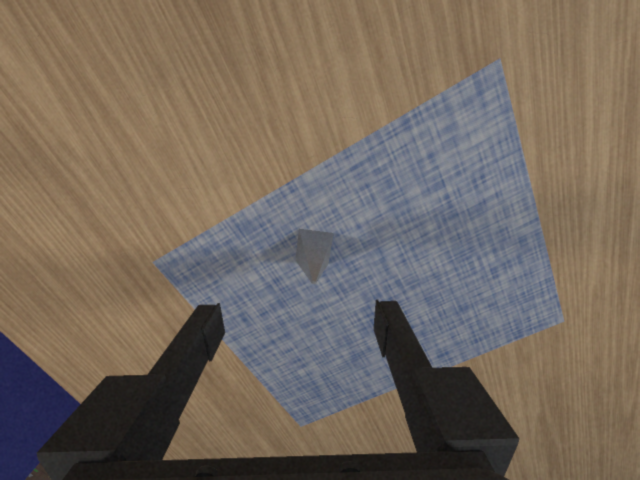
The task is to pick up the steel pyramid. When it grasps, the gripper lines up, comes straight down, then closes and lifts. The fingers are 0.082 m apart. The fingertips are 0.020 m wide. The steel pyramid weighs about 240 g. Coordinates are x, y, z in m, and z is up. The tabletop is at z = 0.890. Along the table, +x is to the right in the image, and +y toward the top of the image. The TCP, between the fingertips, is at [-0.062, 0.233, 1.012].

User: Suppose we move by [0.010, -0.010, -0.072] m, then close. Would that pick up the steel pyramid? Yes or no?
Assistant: Yes

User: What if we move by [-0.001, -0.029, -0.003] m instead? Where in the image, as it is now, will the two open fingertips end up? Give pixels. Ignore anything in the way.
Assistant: [229, 356] and [368, 352]

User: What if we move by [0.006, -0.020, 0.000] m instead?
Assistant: [238, 346] and [381, 343]

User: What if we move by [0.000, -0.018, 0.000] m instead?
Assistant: [227, 343] and [371, 340]

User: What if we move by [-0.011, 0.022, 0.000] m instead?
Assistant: [195, 283] and [356, 279]

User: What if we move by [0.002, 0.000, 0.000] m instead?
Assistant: [227, 317] and [378, 314]

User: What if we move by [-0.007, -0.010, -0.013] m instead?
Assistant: [221, 317] and [357, 314]

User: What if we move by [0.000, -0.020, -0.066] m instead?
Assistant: [254, 285] and [354, 283]

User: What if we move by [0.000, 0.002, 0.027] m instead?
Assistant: [200, 355] and [388, 350]
